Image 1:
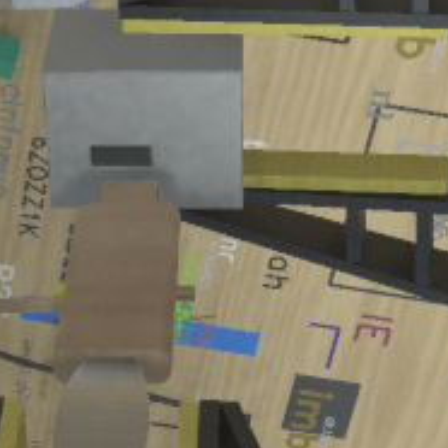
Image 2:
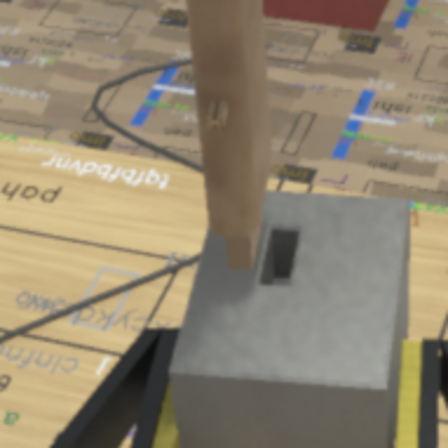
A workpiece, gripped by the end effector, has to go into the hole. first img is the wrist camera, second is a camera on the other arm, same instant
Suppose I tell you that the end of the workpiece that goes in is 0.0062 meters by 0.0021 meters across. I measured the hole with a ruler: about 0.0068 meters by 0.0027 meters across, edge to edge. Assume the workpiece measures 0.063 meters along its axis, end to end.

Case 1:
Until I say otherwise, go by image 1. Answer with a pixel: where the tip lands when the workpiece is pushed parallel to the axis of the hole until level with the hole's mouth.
(132, 177)
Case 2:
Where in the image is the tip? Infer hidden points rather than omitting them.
(131, 187)
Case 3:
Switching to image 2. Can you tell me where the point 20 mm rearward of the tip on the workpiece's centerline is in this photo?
(230, 61)
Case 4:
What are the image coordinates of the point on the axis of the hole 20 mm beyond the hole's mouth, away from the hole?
(267, 75)
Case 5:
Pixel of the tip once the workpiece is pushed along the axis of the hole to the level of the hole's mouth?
(247, 262)
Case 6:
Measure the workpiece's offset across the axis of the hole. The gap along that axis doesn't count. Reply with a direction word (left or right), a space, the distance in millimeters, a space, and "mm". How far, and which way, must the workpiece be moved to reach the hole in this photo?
right 2.8 mm
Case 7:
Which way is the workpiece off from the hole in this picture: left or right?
left
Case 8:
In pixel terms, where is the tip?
(246, 245)
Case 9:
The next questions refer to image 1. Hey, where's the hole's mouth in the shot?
(120, 157)
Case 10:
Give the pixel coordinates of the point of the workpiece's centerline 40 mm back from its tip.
(105, 424)
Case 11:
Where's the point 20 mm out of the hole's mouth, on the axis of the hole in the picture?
(108, 259)
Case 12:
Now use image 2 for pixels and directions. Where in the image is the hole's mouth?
(279, 254)
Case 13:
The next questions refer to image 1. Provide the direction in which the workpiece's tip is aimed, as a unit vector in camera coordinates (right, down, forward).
[0.06, -0.48, 0.87]
